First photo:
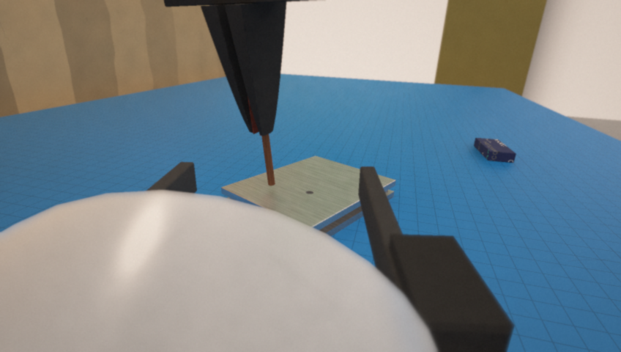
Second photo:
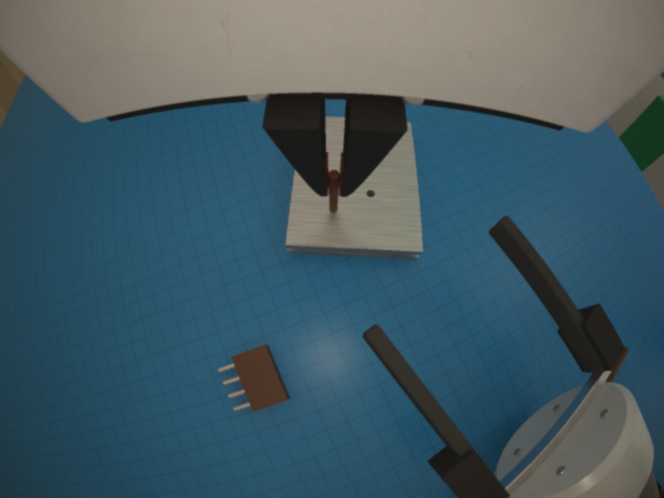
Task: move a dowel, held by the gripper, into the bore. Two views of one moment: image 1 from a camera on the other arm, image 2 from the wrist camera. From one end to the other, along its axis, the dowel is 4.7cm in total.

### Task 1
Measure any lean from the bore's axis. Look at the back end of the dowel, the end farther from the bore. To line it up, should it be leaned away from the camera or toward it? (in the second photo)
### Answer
Away

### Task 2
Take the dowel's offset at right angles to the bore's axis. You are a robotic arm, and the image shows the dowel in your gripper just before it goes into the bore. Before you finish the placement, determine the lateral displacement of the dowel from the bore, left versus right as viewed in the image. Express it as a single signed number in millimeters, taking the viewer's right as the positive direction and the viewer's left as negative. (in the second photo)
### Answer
-20.9 mm

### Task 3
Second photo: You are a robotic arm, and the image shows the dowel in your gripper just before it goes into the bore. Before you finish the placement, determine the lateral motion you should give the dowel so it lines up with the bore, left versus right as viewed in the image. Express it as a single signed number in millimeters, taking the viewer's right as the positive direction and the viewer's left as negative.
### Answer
+20.9 mm

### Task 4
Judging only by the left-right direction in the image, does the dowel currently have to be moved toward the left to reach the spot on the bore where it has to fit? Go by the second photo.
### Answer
No

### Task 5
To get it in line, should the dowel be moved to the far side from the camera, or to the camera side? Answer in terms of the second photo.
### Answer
To the far side from the camera, 16.3 mm.

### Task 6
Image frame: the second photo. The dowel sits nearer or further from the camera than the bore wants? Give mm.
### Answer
Nearer, 16.3 mm.

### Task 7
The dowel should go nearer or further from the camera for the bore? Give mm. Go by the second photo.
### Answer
Further, 16.3 mm.
